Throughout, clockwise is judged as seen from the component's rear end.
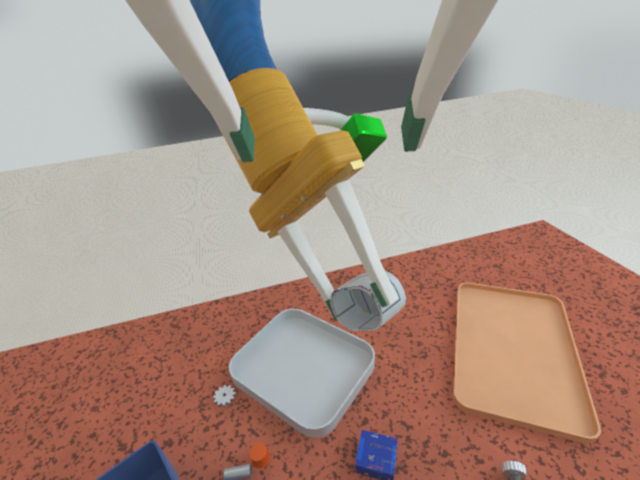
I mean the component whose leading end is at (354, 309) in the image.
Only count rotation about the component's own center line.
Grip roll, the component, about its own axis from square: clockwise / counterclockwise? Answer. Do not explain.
Counterclockwise
